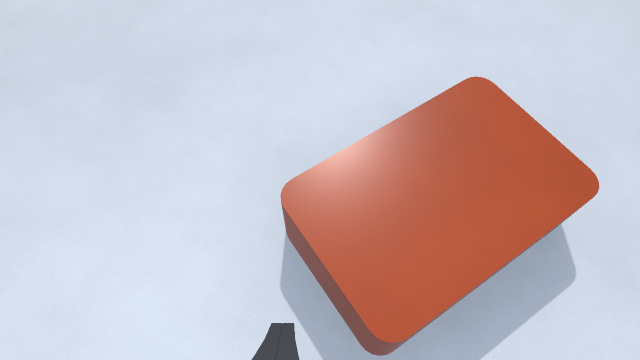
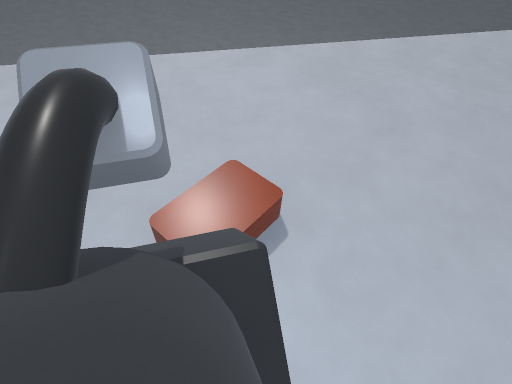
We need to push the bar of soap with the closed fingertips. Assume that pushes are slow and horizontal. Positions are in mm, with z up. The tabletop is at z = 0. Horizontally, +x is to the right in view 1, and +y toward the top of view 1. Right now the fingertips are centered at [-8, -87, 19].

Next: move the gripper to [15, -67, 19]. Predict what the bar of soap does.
It slides along with almost no turn.
